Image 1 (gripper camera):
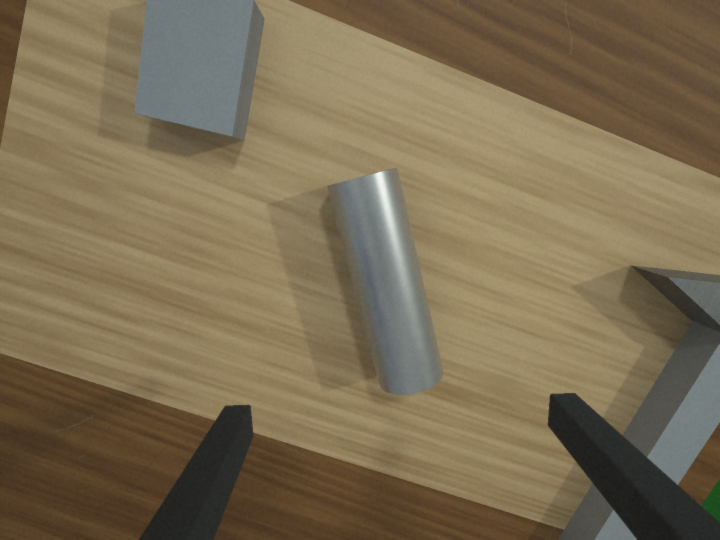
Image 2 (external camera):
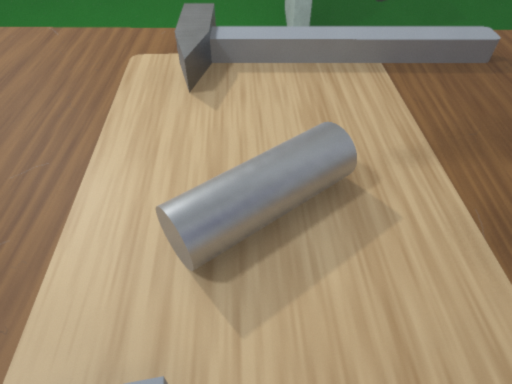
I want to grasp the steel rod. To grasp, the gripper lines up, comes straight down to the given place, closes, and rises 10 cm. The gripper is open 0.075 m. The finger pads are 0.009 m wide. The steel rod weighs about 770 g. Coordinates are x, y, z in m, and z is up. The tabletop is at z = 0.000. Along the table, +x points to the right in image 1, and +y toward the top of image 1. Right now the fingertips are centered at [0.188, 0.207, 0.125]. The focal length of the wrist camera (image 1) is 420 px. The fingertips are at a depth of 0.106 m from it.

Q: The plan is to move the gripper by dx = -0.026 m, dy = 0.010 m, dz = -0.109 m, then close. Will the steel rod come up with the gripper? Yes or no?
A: No

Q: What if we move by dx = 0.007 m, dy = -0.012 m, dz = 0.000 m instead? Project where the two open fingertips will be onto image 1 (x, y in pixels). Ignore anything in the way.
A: [283, 460] and [571, 450]
